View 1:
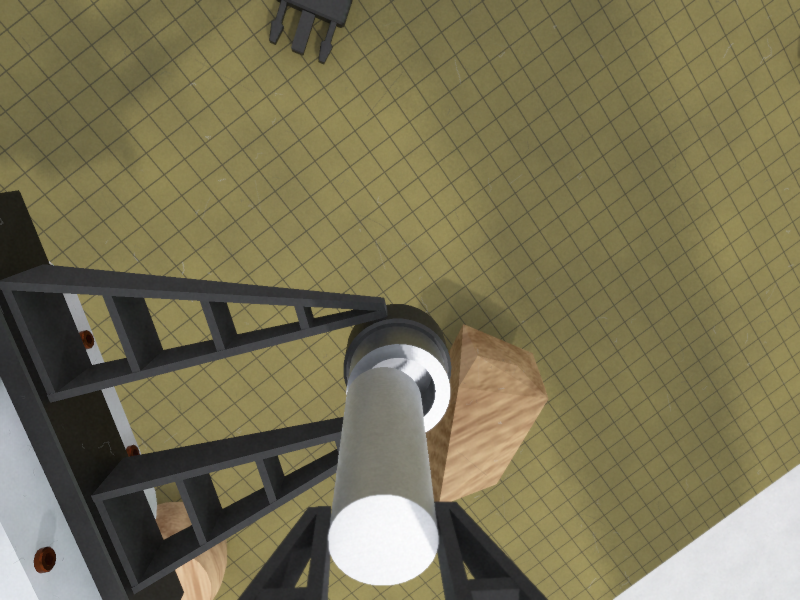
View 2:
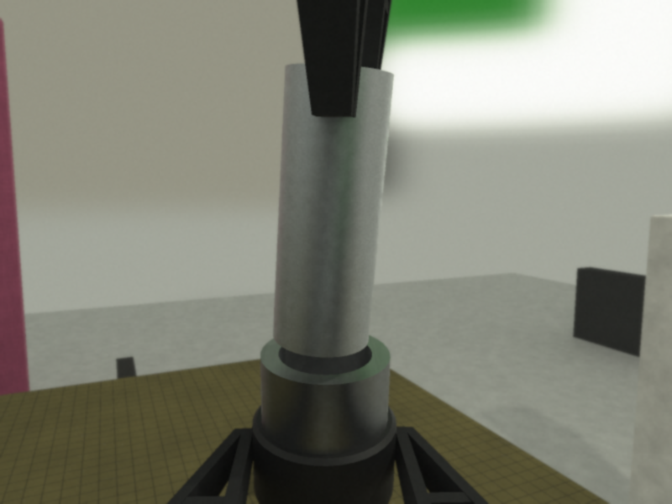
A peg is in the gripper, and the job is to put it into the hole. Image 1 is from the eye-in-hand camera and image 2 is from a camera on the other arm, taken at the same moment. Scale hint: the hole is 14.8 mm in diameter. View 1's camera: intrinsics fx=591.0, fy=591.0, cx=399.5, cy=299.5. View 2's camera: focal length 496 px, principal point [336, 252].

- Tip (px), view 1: [383, 401]
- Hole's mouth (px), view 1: [398, 393]
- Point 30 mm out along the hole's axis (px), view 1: [402, 477]
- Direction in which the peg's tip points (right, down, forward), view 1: [-0.03, -0.32, 0.95]
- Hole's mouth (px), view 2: [325, 352]
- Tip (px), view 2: [320, 335]
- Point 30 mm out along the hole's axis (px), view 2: [327, 159]
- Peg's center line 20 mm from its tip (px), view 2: [330, 204]
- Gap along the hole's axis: 4.1 mm
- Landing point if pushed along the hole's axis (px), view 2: [320, 360]
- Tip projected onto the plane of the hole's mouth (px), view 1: [383, 392]

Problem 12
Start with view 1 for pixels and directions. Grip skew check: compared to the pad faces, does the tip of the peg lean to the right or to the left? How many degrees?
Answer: 2° right

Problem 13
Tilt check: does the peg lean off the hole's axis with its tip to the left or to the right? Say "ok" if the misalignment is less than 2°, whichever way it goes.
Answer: ok

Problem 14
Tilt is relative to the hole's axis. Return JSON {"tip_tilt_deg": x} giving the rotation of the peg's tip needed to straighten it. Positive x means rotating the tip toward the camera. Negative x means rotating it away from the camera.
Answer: {"tip_tilt_deg": -3}

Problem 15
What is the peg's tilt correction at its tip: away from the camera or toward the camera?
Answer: The tip needs 3° away from the camera.
